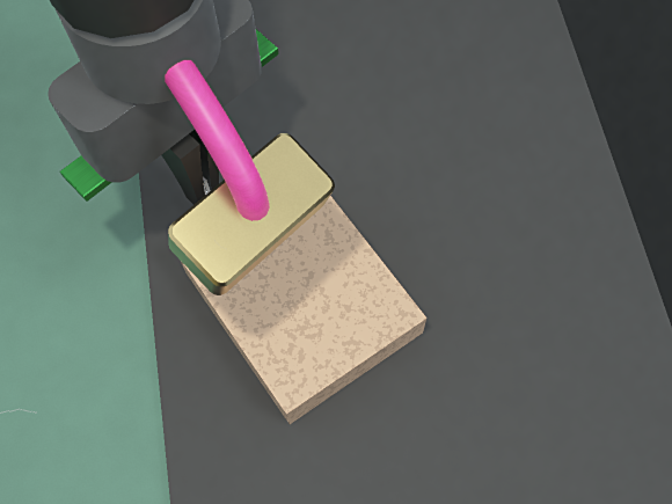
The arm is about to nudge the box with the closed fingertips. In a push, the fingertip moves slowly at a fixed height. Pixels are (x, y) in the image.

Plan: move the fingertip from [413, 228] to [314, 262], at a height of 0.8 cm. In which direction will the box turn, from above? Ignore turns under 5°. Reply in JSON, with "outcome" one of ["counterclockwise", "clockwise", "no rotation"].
{"outcome": "counterclockwise"}
